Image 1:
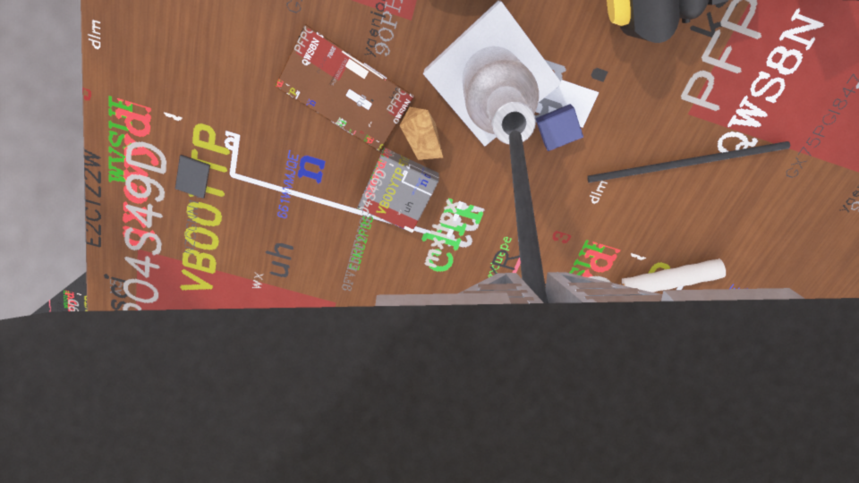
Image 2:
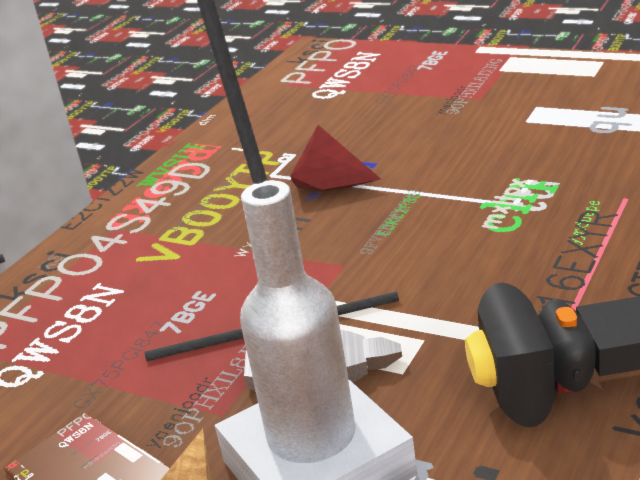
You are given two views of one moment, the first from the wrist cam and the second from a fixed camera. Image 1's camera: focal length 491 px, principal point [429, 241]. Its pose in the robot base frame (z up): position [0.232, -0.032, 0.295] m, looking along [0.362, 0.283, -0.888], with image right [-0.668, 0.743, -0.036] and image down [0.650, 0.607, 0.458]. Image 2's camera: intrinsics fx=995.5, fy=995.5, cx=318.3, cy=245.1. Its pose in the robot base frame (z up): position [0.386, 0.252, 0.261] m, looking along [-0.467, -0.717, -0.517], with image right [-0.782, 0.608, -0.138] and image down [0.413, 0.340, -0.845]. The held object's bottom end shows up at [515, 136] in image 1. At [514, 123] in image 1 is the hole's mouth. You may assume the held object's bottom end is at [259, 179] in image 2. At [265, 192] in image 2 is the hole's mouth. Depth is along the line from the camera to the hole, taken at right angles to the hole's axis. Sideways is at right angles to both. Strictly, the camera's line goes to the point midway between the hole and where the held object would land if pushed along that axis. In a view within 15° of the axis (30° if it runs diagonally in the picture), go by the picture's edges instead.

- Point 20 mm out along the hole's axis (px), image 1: [521, 139]
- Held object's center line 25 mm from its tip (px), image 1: [518, 165]
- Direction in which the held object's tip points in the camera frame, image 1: [0.10, -0.53, 0.84]
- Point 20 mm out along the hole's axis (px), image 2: [254, 133]
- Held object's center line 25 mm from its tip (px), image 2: [238, 108]
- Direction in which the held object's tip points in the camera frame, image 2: [0.22, 0.79, 0.57]
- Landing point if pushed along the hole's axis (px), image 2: [263, 196]
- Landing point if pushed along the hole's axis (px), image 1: [513, 132]
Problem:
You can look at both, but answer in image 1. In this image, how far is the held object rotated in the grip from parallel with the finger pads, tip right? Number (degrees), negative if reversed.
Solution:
7.8
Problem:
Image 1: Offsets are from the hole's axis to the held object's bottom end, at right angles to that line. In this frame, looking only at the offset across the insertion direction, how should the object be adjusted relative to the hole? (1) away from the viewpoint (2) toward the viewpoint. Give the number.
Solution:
2
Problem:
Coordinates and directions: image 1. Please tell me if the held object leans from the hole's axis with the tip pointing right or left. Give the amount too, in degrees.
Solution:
5.7° right
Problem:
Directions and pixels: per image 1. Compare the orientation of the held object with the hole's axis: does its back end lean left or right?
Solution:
Left
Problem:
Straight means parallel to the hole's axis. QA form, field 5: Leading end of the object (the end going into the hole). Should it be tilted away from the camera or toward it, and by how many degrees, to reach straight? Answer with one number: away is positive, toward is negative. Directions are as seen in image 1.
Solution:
2.4°
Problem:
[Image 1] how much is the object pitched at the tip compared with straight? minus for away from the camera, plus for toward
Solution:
+2.4°
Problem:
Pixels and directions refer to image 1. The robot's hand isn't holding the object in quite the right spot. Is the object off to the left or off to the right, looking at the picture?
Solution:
It's off to the left.
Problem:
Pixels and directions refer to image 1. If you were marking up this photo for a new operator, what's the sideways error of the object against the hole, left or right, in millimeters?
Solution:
Left, 2 mm
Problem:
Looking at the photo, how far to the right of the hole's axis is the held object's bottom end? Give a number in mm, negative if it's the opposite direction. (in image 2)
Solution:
-1
